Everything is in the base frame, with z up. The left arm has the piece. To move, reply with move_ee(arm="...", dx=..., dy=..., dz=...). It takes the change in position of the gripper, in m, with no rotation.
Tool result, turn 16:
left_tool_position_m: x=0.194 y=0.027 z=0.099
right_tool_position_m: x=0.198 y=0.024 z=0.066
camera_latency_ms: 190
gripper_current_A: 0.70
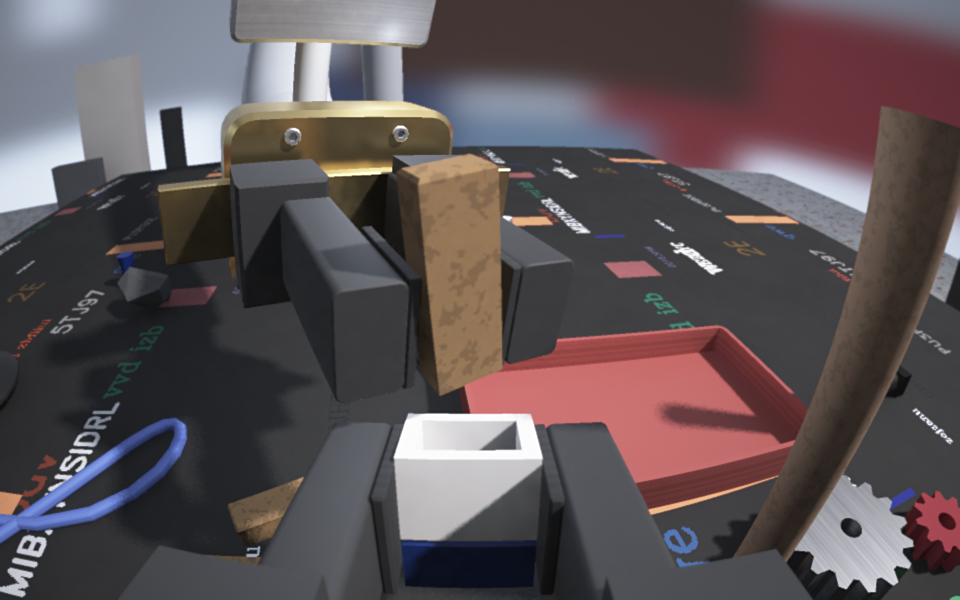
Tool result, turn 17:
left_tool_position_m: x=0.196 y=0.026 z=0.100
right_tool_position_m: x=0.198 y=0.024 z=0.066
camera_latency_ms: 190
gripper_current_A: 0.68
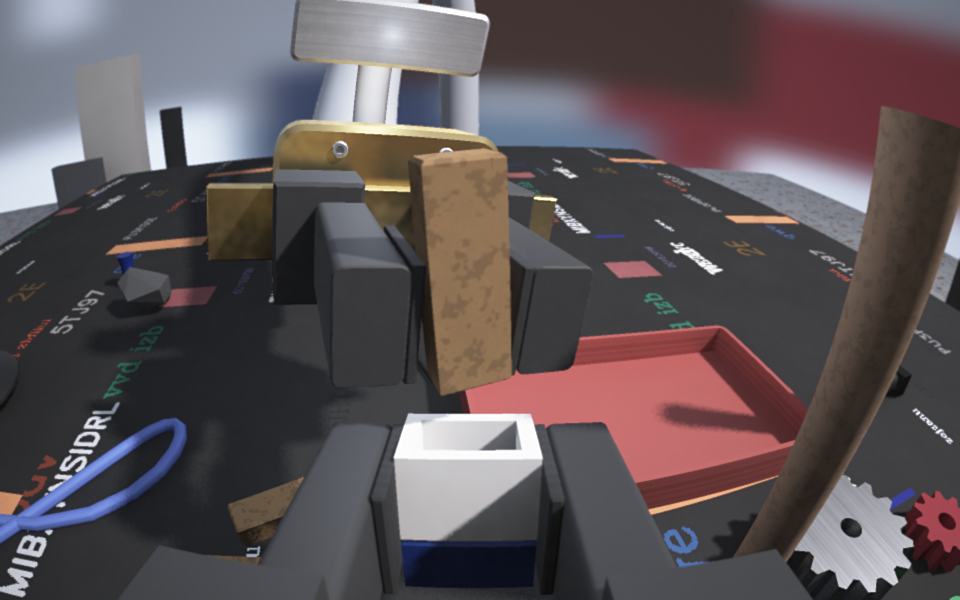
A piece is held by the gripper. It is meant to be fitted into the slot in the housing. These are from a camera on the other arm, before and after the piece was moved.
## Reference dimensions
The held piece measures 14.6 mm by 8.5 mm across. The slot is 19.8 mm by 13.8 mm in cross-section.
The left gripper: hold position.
move_ee(arm="left", dx=0.000, dy=0.000, dz=0.000)

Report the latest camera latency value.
190 ms
